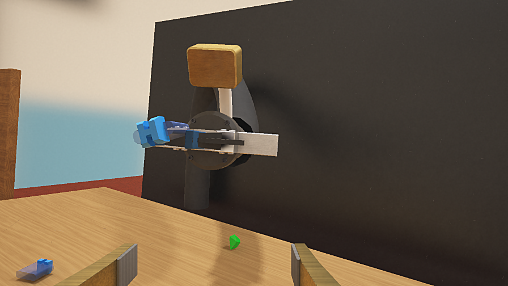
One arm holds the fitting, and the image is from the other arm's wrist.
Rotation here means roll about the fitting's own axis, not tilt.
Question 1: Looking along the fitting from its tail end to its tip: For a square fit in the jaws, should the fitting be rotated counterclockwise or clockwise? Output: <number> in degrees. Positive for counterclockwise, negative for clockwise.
20

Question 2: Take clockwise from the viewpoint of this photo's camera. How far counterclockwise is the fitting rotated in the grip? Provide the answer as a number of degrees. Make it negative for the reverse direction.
20

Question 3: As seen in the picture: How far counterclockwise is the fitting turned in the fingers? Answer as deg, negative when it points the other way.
20

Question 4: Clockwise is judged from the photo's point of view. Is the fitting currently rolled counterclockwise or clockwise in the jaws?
counterclockwise
